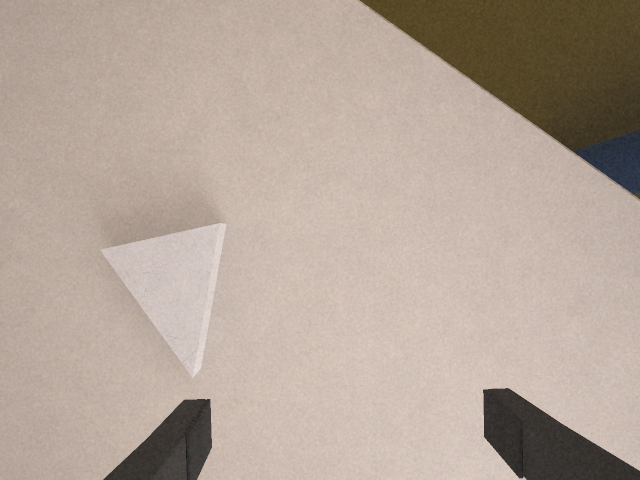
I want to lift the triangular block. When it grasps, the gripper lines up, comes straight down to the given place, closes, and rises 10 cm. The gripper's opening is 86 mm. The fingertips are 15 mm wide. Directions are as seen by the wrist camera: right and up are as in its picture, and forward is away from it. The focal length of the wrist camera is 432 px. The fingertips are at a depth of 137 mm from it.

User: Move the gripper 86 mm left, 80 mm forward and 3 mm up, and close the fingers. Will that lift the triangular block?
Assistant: No
